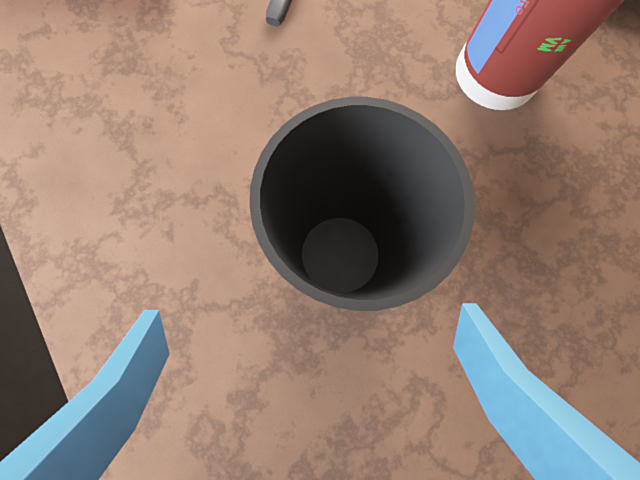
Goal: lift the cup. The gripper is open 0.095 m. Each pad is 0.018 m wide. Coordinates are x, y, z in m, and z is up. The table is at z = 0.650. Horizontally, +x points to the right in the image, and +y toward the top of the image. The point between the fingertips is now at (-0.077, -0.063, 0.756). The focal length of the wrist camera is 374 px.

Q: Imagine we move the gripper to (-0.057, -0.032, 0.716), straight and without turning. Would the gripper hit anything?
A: No.

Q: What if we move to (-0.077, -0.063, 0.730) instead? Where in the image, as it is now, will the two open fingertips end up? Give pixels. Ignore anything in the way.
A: (190, 331) and (432, 326)

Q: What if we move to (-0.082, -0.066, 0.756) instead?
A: (148, 344) and (444, 337)

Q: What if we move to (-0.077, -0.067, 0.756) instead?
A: (163, 348) and (458, 341)

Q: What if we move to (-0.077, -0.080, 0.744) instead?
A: (173, 385) and (448, 378)

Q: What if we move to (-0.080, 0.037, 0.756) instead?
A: (182, 63) and (429, 62)

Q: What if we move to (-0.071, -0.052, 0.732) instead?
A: (208, 303) and (448, 298)
